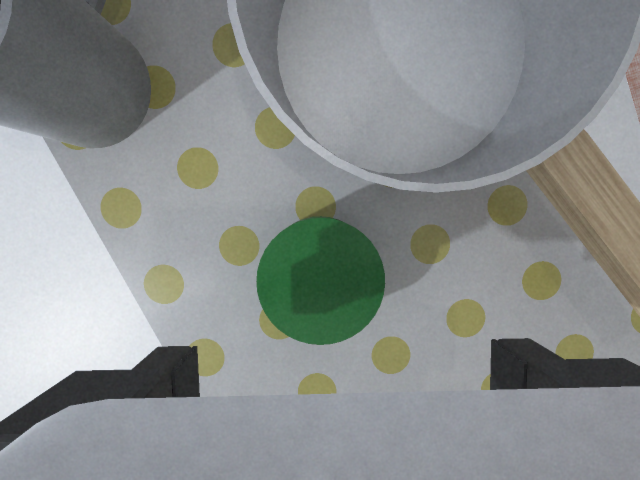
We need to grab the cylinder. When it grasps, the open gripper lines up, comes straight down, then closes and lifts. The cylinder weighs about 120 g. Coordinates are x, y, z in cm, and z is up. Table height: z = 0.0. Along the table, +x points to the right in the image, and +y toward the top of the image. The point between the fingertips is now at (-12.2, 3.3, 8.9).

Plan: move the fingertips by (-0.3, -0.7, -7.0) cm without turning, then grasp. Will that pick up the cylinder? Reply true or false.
false

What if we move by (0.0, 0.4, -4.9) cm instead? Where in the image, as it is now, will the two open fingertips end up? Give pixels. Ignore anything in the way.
(231, 322) and (441, 318)

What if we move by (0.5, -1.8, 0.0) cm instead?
(214, 424) and (500, 417)

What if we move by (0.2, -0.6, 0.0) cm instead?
(205, 393) and (494, 386)
